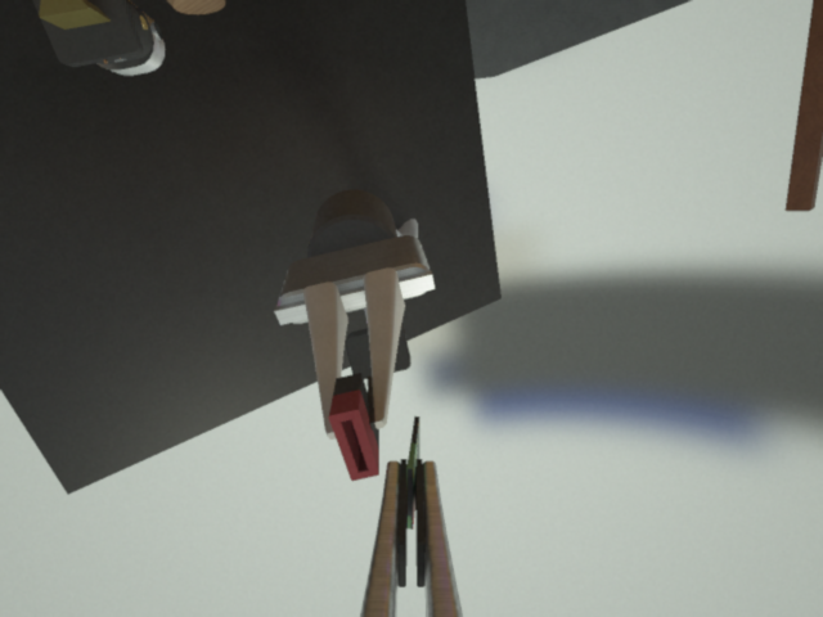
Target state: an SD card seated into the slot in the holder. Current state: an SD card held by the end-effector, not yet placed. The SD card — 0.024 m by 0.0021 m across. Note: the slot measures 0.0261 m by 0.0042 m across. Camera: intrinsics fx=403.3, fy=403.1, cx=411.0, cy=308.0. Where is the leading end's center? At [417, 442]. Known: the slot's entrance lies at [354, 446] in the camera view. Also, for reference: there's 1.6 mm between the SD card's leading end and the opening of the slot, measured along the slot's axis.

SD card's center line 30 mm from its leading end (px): [410, 495]
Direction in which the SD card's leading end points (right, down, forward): [0.09, -0.26, 0.96]
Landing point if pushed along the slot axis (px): [416, 439]
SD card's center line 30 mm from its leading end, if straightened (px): [424, 503]

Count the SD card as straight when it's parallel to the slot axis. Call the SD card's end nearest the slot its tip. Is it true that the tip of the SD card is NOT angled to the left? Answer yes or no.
yes

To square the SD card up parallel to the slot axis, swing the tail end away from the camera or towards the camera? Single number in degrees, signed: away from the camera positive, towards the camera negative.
6.4

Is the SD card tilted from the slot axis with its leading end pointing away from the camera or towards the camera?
Away

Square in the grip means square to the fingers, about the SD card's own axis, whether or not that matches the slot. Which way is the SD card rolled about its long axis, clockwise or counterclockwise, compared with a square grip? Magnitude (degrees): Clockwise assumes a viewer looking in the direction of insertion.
0.0°

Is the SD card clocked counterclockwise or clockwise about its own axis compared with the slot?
Clockwise

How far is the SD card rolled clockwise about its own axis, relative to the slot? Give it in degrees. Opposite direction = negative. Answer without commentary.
12.2

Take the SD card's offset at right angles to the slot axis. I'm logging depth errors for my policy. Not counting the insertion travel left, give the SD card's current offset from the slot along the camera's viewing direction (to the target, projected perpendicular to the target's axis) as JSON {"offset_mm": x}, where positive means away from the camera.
{"offset_mm": -2.1}
